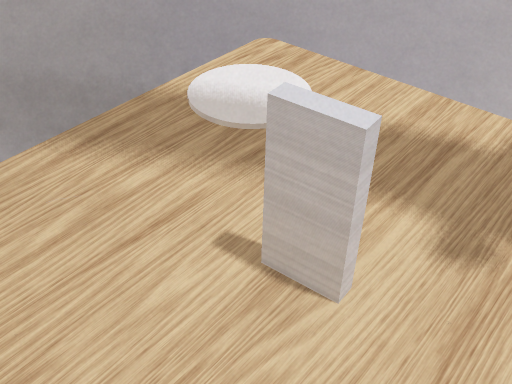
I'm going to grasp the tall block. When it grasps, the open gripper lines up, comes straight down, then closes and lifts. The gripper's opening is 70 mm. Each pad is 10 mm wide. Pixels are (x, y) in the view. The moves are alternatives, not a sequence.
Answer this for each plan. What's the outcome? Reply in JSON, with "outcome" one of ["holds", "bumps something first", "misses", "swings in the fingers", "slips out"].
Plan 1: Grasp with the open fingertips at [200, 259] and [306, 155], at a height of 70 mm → {"outcome": "bumps something first"}
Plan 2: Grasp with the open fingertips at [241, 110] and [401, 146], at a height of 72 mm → {"outcome": "slips out"}
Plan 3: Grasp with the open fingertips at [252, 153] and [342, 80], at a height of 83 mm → {"outcome": "holds"}
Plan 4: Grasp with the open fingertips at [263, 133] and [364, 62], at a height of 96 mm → {"outcome": "misses"}
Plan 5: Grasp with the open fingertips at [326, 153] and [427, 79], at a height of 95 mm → {"outcome": "misses"}
